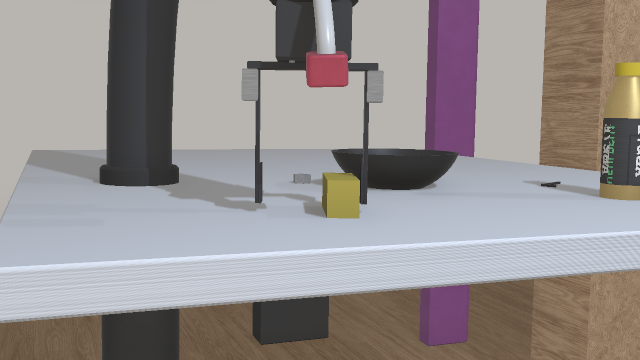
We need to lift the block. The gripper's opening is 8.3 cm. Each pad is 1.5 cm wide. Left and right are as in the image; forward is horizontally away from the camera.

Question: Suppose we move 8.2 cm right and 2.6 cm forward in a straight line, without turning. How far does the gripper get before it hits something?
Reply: About 5.5 cm
